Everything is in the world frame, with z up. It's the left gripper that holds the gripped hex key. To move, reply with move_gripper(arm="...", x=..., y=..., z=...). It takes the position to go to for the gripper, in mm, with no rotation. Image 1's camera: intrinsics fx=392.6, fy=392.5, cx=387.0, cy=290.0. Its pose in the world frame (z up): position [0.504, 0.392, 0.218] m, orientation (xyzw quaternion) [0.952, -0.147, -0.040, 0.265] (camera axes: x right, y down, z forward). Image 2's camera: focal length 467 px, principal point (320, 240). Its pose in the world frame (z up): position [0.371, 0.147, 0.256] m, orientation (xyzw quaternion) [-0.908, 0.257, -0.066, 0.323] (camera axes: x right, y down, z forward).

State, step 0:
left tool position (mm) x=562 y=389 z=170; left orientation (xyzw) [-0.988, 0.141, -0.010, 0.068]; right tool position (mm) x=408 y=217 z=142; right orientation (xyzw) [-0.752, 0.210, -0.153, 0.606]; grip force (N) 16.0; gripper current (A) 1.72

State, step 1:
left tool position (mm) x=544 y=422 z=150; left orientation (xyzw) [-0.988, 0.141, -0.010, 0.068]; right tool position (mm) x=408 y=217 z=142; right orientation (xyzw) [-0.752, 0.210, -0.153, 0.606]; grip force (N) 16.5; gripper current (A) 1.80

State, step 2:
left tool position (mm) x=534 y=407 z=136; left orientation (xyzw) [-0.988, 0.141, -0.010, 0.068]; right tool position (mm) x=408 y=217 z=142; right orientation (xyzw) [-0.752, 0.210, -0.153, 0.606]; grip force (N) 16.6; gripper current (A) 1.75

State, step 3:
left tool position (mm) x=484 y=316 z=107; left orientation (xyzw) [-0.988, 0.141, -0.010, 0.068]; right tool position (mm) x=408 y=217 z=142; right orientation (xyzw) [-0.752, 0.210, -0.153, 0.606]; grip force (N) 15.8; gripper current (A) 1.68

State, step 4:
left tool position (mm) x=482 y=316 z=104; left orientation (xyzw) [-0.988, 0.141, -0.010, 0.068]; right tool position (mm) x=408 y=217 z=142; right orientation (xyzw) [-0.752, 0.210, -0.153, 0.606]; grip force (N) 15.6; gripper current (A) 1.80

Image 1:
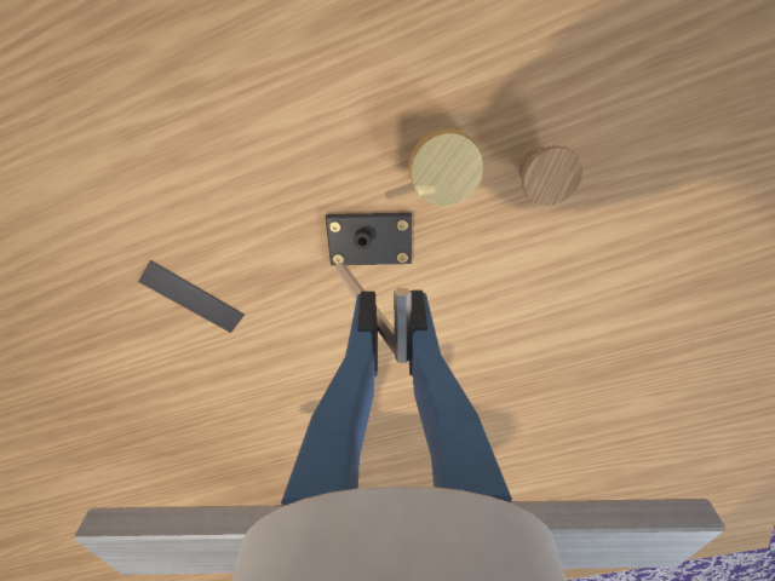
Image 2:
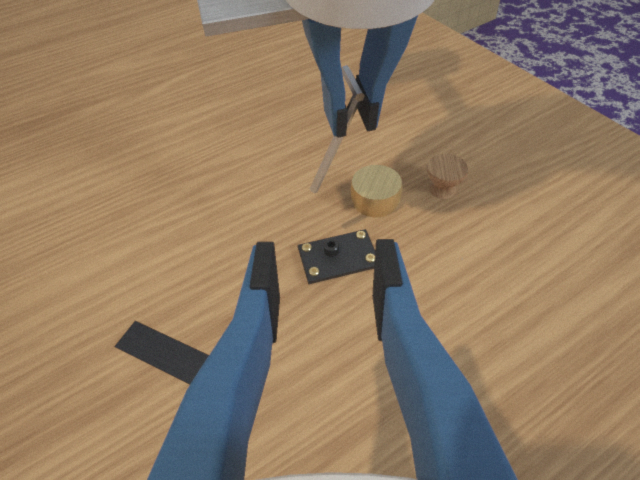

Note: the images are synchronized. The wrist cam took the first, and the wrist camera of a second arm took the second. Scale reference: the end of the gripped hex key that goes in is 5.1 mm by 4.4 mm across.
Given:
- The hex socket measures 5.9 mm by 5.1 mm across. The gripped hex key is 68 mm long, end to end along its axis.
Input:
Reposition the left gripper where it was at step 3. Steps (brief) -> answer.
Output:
Now at x=482 y=316 z=104
Move by x=2 y=0 z=3
x: 482 + 2 = 484
y: 316 + 0 = 316
z: 104 + 3 = 107
=> move_gripper(arm="left", x=484, y=316, z=107)
